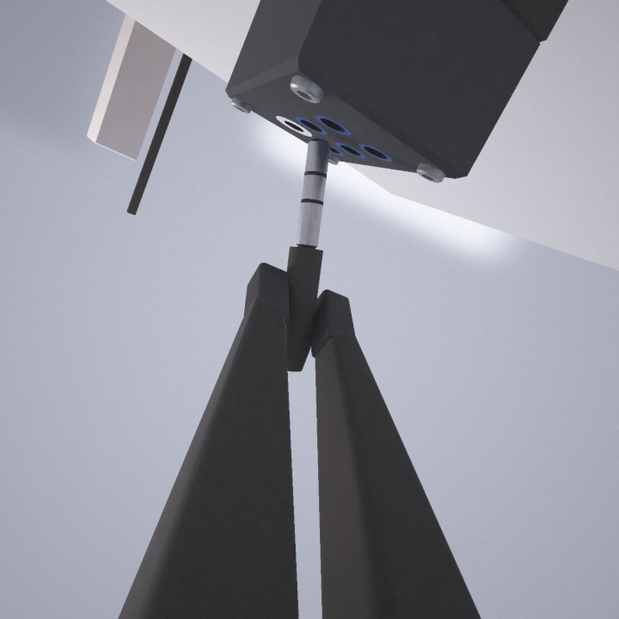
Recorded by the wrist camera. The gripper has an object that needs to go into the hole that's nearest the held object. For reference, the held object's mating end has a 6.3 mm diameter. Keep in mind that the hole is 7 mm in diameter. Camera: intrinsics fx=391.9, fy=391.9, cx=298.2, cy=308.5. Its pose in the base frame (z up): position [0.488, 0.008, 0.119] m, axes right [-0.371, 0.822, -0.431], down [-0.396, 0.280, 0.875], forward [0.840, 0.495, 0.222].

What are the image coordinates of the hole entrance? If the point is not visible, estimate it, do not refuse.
(311, 125)
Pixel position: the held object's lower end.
(319, 141)
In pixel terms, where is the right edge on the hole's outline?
(322, 131)
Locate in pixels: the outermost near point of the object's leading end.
(320, 138)
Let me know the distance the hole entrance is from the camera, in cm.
12.1 cm
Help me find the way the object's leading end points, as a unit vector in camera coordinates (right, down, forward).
[0.12, -0.99, -0.10]
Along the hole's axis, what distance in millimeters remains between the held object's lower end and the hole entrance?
2.7 mm
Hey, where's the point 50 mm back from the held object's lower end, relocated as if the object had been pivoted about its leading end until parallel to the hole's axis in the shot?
(247, 298)
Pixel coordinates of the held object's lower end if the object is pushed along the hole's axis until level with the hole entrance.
(324, 131)
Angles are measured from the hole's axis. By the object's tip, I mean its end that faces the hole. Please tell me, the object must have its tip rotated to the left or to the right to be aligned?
To the right.
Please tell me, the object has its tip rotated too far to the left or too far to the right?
Too far to the left.
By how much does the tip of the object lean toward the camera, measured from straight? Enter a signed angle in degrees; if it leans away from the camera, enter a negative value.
-9.3°
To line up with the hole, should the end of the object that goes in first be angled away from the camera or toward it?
toward
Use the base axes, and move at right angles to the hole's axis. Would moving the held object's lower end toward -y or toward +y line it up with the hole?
-y
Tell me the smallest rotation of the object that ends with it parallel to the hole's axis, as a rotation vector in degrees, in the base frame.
[13, 15, 0]
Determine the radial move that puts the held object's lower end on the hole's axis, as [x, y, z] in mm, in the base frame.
[2.5, -3.2, 0.0]
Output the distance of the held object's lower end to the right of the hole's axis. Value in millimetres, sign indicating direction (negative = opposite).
+3.9
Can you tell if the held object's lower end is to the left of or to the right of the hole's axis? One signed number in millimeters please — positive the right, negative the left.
+3.9
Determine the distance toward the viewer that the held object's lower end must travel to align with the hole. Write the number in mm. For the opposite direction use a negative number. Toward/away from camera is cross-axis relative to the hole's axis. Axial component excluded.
-1.1
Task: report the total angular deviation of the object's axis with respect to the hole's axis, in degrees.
20.1°
